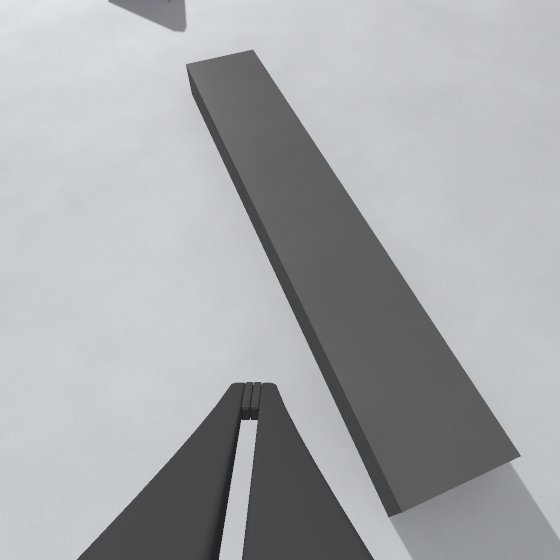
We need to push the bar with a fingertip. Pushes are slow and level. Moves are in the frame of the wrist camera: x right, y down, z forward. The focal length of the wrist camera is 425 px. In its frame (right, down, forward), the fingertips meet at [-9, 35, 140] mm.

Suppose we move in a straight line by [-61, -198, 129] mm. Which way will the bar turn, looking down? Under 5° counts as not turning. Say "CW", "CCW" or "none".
none
